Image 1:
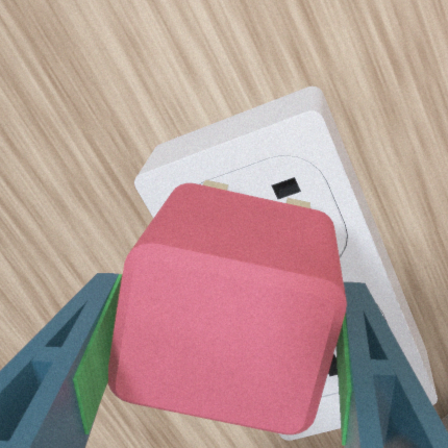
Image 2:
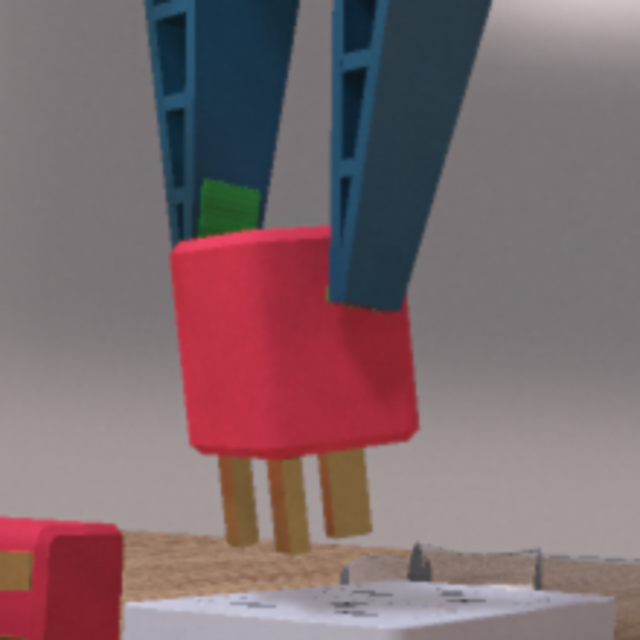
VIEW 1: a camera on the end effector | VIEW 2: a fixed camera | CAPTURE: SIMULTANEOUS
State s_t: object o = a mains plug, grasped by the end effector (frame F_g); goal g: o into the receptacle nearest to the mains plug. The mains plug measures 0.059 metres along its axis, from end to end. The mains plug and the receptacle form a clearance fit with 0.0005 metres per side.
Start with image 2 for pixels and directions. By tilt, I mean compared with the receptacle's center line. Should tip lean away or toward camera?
toward
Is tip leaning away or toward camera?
away
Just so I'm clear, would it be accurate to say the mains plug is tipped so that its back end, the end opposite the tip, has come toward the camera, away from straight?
Yes
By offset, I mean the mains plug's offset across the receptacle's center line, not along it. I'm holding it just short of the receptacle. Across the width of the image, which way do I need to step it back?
To the right.
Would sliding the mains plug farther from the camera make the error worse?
No
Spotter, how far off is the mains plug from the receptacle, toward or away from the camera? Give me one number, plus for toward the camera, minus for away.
+6.2 mm
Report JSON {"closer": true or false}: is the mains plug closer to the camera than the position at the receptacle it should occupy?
{"closer": true}
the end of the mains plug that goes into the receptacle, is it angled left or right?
right
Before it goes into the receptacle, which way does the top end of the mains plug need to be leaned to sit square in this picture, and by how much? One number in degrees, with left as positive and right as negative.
-9°
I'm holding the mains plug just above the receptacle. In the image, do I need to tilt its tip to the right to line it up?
No
